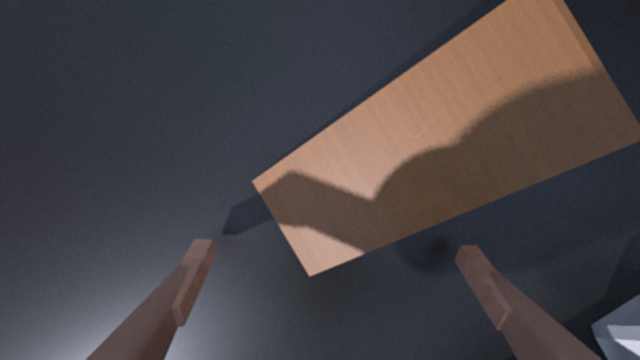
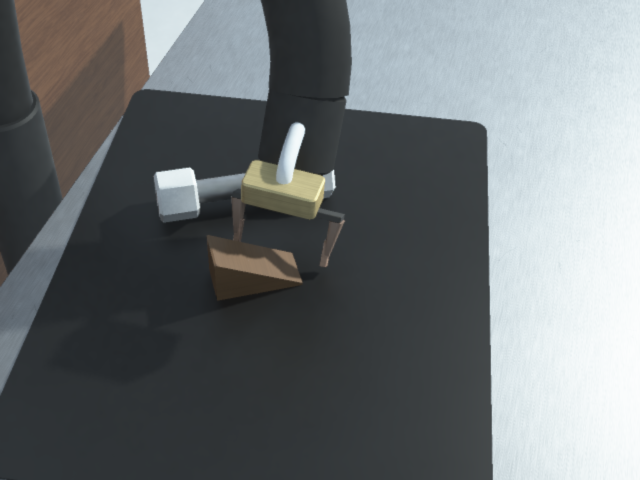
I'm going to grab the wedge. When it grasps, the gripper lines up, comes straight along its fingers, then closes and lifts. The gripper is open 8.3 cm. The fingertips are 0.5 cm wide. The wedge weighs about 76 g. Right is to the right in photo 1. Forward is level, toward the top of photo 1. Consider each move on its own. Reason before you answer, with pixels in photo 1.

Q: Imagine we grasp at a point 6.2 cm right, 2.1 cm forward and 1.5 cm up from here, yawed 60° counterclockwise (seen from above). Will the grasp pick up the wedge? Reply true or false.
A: Open fingertips: (478, 311) and (617, 73)
Their height above the table: 2.3 cm
Way in: clear.
Between the pads: nothing. They close 0.5 cm to the side of it.
Answer: false

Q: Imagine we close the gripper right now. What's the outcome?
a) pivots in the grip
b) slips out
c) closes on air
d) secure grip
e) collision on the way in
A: Open fingertips: (215, 247) and (456, 253)
Their height above the table: 0.8 cm
Way in: clear.
The fingers overlap it by 0.4 cm from their tips.
They meet a corner or a slope.
That's too steep for friction to hold.
Answer: b
